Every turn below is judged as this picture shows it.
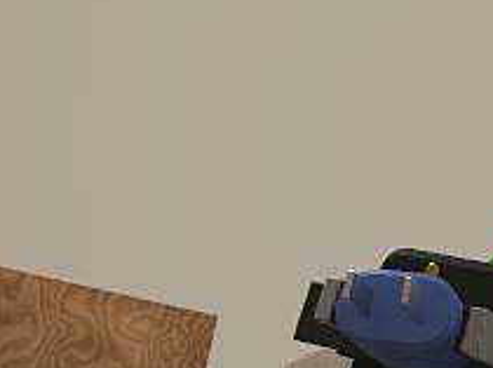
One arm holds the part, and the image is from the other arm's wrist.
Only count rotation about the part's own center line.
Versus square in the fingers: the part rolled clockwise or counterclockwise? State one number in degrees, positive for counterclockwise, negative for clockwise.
7
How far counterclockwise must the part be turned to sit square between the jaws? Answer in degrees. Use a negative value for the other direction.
-7
